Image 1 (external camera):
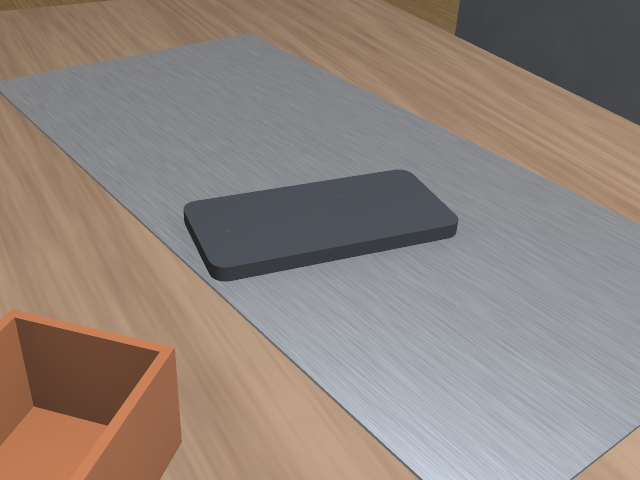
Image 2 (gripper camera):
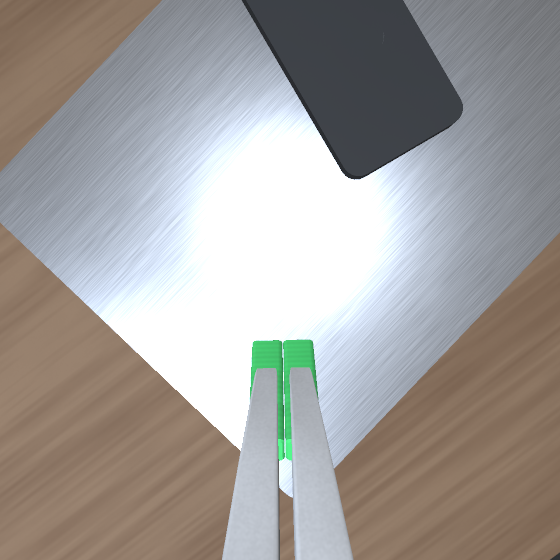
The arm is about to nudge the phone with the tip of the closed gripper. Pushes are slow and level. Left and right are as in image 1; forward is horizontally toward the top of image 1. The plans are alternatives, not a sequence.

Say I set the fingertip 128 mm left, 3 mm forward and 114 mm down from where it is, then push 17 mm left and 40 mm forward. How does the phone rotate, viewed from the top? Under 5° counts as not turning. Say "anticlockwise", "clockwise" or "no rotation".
no rotation

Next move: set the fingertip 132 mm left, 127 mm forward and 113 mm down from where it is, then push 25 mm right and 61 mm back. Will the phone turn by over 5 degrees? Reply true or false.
true

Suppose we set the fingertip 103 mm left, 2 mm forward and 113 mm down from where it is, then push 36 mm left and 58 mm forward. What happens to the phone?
It slides, and turns counterclockwise by about 25° (seen from above).

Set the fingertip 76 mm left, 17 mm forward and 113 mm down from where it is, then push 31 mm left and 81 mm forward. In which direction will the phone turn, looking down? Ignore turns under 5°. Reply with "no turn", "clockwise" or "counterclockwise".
counterclockwise

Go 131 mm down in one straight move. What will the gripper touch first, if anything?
The table

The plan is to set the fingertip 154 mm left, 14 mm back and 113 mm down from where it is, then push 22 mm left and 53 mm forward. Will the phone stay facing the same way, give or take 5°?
No

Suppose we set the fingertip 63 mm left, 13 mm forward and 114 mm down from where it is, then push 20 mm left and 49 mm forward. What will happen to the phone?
It slides, and turns counterclockwise by about 15° (seen from above).

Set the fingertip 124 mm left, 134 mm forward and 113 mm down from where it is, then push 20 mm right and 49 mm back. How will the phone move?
It slides, and turns clockwise by about 20° (seen from above).

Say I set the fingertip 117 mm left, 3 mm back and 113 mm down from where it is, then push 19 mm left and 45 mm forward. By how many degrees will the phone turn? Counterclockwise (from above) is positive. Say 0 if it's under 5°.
12

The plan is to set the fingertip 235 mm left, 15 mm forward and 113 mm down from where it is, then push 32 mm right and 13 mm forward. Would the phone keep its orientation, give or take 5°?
Yes.

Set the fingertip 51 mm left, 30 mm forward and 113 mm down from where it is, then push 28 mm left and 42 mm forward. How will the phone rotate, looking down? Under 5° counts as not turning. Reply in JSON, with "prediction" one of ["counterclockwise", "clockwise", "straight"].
{"prediction": "counterclockwise"}

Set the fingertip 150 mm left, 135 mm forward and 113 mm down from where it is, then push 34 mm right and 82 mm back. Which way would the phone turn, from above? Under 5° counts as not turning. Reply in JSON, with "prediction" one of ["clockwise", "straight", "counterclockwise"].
{"prediction": "clockwise"}

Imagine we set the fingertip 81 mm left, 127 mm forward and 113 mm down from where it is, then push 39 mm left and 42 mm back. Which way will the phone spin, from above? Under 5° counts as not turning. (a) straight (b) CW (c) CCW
a
